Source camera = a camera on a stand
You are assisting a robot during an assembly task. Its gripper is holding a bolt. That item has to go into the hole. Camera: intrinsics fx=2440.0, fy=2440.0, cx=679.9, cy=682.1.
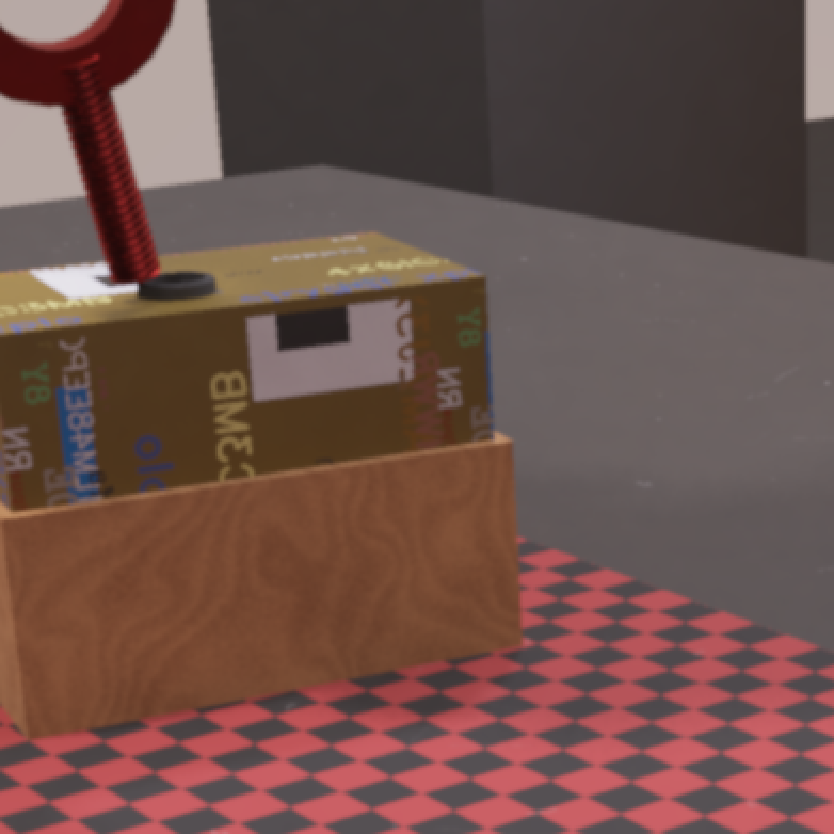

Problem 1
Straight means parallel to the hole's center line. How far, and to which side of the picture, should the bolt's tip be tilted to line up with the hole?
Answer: 9° to the left
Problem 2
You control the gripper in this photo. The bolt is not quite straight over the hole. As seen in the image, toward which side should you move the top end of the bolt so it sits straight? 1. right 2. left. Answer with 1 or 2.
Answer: 1
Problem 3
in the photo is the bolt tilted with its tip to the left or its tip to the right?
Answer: right
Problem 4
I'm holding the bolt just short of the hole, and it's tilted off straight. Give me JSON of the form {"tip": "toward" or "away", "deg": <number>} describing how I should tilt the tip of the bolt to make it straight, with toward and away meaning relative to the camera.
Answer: {"tip": "toward", "deg": 13}
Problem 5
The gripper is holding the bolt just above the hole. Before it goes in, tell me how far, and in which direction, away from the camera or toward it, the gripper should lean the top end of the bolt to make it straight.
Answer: 13 degrees, away from the camera
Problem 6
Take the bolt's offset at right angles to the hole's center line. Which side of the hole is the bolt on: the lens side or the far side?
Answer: the lens side
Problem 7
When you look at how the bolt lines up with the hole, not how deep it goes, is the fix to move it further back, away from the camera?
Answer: Yes
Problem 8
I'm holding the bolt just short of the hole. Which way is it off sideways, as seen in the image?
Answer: Left.
